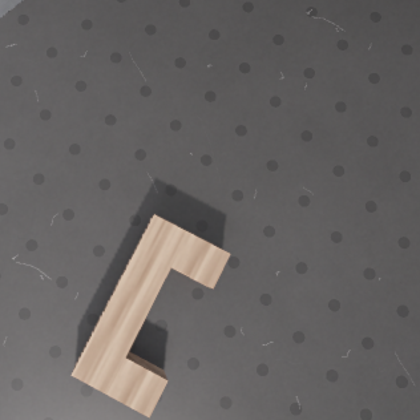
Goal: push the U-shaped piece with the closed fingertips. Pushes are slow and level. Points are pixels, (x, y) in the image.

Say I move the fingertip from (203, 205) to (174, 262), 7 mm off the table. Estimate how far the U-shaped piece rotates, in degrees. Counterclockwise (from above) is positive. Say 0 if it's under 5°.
0
